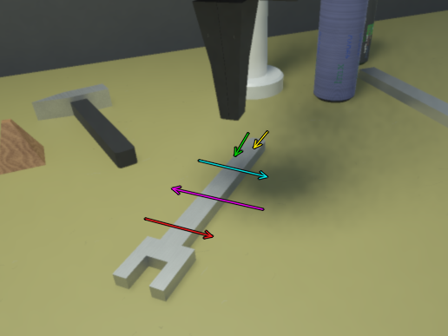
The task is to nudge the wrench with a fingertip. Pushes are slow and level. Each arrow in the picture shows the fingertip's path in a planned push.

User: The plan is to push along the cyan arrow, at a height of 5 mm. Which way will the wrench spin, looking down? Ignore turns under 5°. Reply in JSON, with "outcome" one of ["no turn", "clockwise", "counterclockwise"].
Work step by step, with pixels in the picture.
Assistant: The push goes from (199, 160) to (266, 176).
In the picture, it goes mostly right.
The center of mass is at (206, 205).
The push's line passes above the center of mass.
Pushing right, above the center of mass, turns it clockwise.
Answer: {"outcome": "clockwise"}
